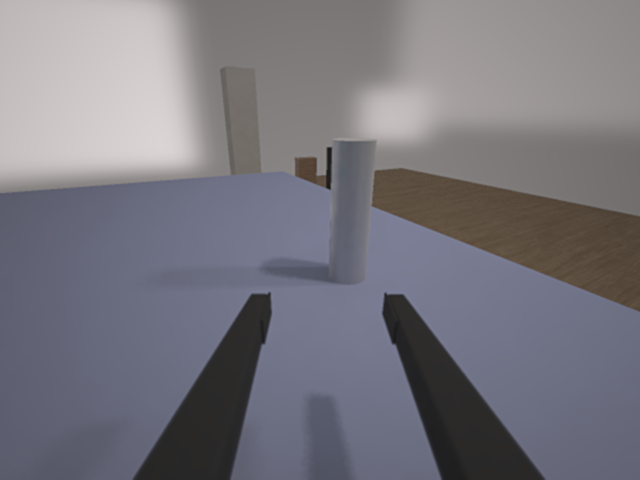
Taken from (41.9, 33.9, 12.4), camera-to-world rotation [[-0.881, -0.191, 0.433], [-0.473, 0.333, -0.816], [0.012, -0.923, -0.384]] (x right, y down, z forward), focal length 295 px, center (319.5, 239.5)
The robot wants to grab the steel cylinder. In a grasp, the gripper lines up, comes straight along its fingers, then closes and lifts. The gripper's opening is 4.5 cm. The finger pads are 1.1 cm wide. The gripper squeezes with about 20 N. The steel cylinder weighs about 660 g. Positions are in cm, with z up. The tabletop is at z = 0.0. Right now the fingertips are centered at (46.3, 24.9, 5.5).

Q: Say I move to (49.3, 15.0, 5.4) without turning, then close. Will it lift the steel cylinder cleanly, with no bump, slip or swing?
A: No

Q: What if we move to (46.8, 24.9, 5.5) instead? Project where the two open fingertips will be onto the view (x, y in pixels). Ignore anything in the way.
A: (260, 299) and (370, 299)

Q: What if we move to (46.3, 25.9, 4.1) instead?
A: (257, 345) and (371, 345)

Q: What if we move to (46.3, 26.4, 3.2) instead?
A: (251, 371) and (366, 371)

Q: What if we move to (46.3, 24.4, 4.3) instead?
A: (279, 319) and (383, 319)
